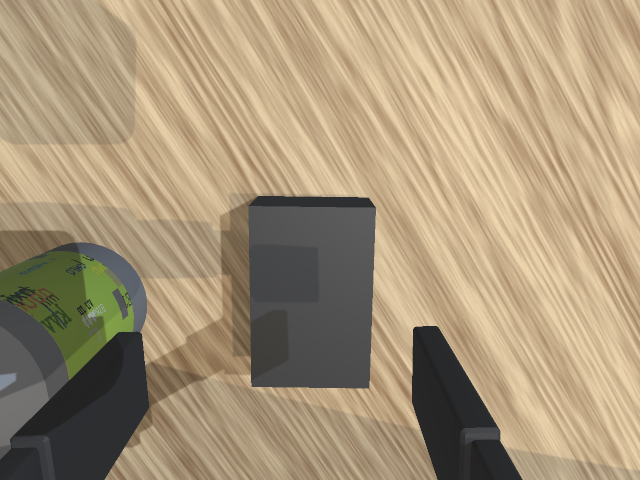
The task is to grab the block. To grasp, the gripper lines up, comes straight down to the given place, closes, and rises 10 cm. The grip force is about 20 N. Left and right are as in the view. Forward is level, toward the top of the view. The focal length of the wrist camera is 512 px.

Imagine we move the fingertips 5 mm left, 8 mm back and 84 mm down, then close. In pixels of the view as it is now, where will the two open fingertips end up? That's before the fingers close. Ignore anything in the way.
(208, 286) and (358, 283)

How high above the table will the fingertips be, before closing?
8 mm

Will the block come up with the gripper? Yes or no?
No
